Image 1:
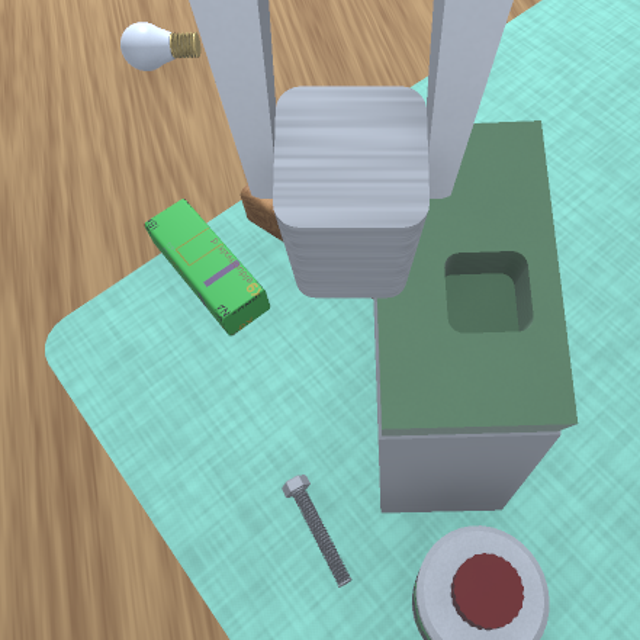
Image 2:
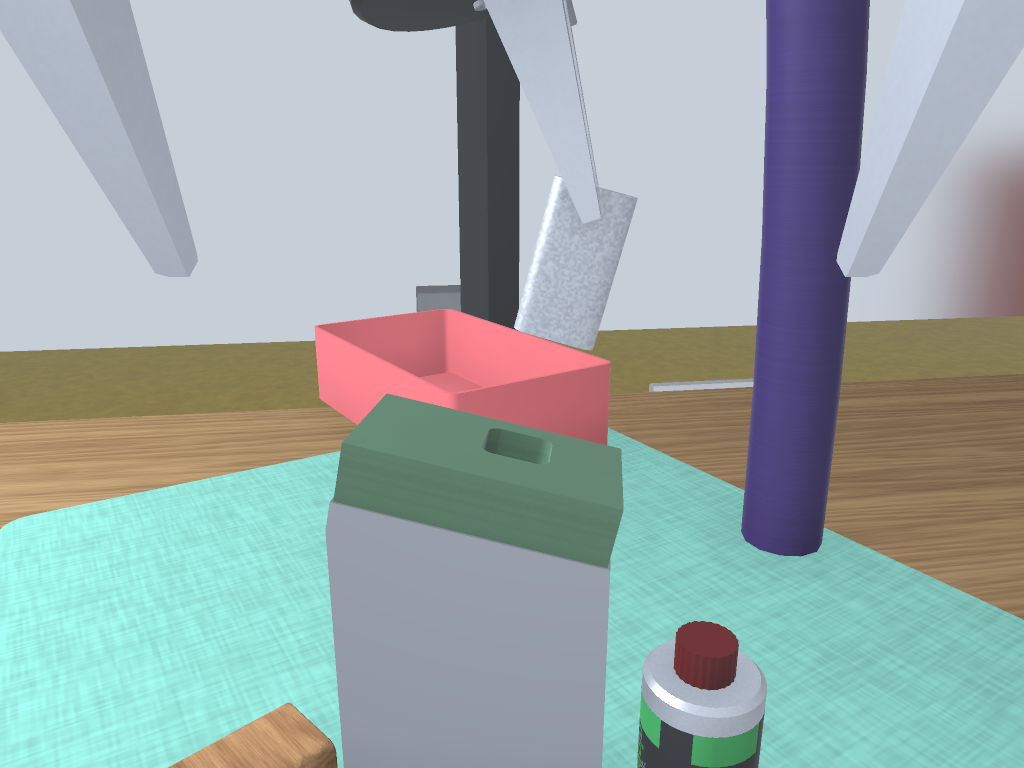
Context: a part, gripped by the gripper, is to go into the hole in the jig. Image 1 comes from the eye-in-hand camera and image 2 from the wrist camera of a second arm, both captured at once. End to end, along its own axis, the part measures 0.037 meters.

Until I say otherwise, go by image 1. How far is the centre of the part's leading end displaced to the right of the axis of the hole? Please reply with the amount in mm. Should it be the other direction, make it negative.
-30
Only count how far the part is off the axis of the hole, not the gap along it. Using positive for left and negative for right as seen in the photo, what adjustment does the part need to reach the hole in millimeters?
-30 mm
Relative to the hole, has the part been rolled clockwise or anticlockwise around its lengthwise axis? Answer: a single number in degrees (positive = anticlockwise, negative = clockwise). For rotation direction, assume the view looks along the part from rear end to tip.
-1
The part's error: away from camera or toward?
Toward the camera.
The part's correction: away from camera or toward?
Away from the camera.
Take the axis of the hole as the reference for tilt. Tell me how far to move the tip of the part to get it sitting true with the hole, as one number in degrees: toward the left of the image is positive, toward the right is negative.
-3°
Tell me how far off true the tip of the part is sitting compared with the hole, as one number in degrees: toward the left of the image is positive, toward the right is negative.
3°
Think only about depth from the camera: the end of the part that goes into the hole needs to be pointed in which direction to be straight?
Toward the camera
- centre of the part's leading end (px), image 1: [351, 244]
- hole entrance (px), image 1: [488, 291]
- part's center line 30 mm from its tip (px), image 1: [351, 176]
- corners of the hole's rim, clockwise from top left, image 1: [443, 253], [526, 250], [535, 331], [448, 333]
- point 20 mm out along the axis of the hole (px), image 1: [502, 264]
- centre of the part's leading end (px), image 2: [555, 333]
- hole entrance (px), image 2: [518, 445]
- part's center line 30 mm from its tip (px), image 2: [589, 214]
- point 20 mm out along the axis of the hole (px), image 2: [531, 385]
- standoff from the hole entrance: 45 mm
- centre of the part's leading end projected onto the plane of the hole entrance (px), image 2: [518, 492]
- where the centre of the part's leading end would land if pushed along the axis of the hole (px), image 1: [358, 311]
